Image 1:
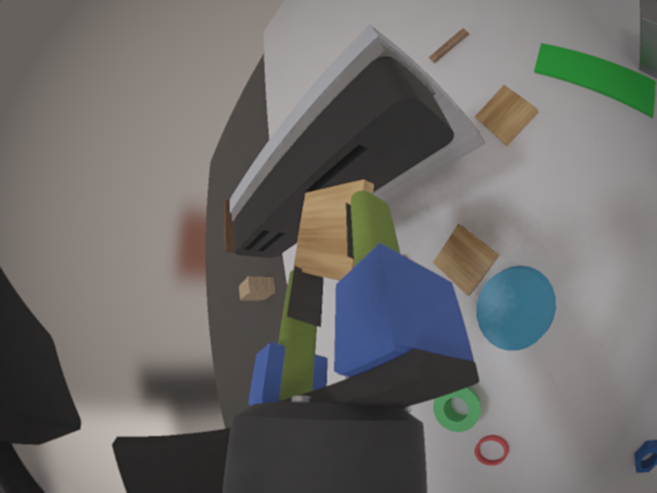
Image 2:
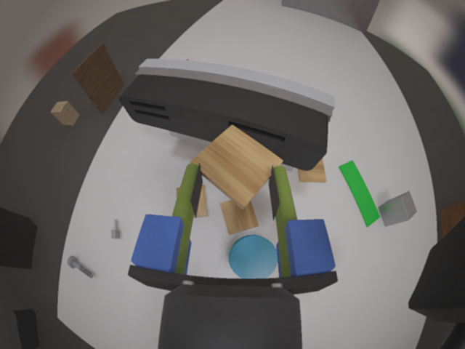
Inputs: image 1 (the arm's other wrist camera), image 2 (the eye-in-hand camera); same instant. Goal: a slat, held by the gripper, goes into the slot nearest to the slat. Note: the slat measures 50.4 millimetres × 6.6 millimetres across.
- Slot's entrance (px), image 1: [334, 171]
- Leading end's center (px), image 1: [335, 188]
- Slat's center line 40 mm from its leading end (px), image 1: [323, 262]
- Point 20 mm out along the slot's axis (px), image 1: [339, 200]
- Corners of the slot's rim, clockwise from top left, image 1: [305, 190], [358, 144], [368, 148], [314, 192]
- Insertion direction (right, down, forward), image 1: [-0.14, -0.94, 0.32]
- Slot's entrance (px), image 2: [256, 131]
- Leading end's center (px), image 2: [256, 143]
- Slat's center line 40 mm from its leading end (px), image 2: [222, 178]
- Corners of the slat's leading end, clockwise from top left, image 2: [232, 124], [283, 160], [280, 164], [232, 129]
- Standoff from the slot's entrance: 15.8 mm
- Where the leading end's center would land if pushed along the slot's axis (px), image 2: [261, 129]
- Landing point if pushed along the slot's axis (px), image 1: [331, 165]

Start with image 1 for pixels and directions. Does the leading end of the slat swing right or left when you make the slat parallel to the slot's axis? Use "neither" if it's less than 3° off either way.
Left

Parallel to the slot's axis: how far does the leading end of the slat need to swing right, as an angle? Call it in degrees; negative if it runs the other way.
-18

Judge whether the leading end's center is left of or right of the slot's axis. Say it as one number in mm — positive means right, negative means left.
-1.0

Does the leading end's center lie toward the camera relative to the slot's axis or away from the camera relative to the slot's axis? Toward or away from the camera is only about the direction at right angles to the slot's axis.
Toward

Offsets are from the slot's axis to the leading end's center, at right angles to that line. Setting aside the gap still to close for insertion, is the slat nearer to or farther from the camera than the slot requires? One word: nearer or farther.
nearer

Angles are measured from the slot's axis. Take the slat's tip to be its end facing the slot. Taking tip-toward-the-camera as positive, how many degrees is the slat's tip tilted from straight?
13 degrees

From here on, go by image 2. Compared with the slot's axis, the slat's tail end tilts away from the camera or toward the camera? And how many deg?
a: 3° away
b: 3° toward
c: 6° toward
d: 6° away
b

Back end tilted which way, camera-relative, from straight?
Toward the camera.
